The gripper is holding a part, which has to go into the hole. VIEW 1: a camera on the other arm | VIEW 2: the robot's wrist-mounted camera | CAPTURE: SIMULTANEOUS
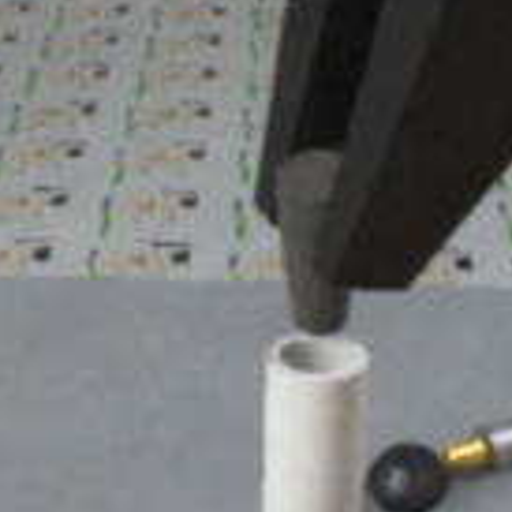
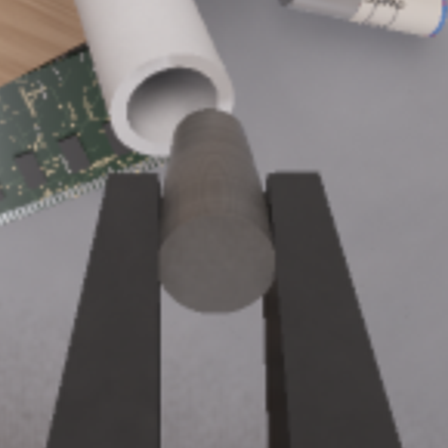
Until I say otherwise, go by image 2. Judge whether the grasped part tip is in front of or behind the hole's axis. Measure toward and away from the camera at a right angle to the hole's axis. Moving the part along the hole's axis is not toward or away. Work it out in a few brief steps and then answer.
Image 2: leading end at [209, 141], hole at [172, 106]
Image 1: leading end at [320, 316], hole at [317, 356]
Let g be the gap along the axis, d the offset away from image 2's camera, and s the offset to the right in image 2
s ≈ 2.7 mm
In image 2 it looks 5.8 mm out along the axis: 0.62 g + 0.79 d - 0.01 s = 5.8
In image 1 it looks 6.4 mm out along the axis: 0.88 g + 0.36 d + 0.3 s = 6.4
Solving: g = 4.9 mm, d = 3.5 mm
Final answer: Behind

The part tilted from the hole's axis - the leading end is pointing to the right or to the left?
Right

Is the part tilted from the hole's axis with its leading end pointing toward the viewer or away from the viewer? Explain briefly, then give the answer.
Leading end at [209, 141]
20 mm back along its center line: [214, 223]
If it were straight, that would be at [252, 246]
The difference has a component of 30.5 px toward the viewer
At about 6.26 px/mm, that's 30.5 / 6.26 = 4.9 mm
Its tail end leans asin(4.9 / 20) = 14° that way, so its leading end points away from the viewer
Final answer: Away

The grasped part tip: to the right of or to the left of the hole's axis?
Right
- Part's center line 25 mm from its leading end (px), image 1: [318, 195]
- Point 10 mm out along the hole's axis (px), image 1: [319, 300]
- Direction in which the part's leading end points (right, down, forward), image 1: [0.07, 0.71, 0.70]
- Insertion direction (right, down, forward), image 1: [0.00, 0.88, 0.48]
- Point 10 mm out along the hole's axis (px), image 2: [190, 154]
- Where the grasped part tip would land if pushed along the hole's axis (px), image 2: [200, 119]
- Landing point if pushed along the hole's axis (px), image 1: [319, 343]
